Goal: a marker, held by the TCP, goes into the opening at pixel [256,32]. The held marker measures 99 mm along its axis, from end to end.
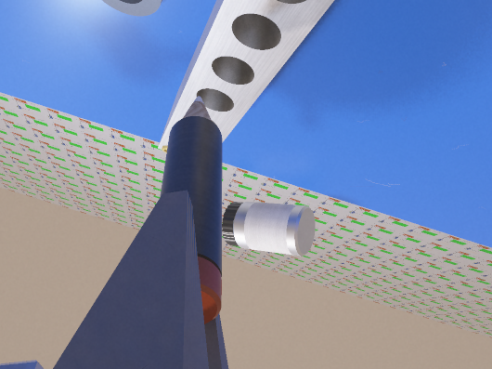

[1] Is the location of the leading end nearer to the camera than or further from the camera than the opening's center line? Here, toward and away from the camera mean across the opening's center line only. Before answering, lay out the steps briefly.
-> Leading end at [198, 98], opening at [256, 32]
Gap along the axis ≈ 23.2 mm
Pushed straight in, it lands at [215, 49]
Its miss has a component of 29.4 px further from the camera
Scale that way ≈ 1.68 px/mm
Offset = 29.4 / 1.68 = 17.5 mm
Answer: Further
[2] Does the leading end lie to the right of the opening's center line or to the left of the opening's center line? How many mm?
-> 12.8 mm left
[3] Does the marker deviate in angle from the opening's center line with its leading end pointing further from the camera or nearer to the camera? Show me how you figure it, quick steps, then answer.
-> If it were straight, the marker would be seen about 60° from end-on
It's seen about 29° from end-on
Its back end leans 60 - 29 = 31° nearer to the camera, so its leading end points further from the camera
Answer: Further
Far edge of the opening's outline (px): [250, 47]
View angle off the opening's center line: 51°
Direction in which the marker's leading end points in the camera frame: [0.00, -0.69, 0.72]
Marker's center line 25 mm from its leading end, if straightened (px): [179, 155]
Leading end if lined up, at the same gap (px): [239, 85]
